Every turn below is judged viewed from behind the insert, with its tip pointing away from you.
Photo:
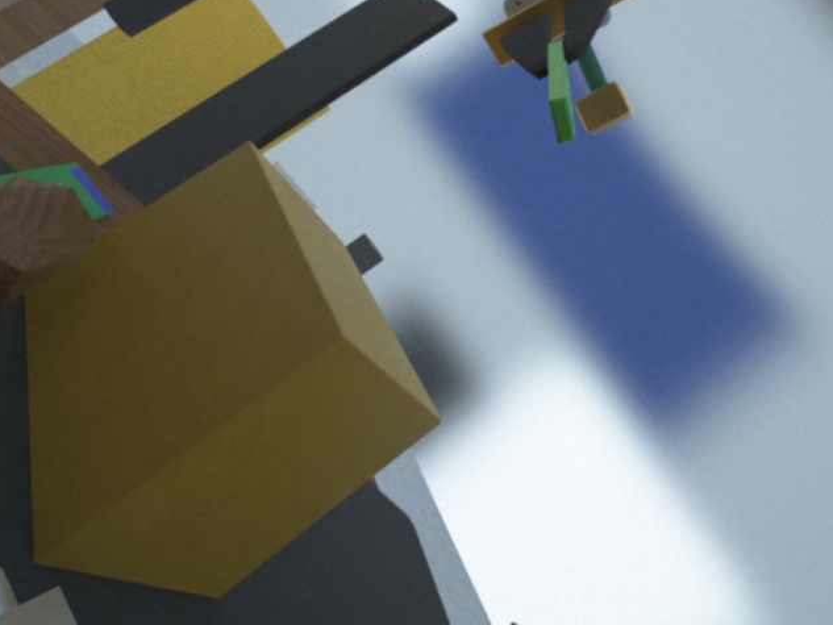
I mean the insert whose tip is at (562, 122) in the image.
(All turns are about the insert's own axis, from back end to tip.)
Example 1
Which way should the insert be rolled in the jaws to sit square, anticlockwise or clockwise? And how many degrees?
clockwise, 17°

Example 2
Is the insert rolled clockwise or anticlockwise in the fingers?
anticlockwise
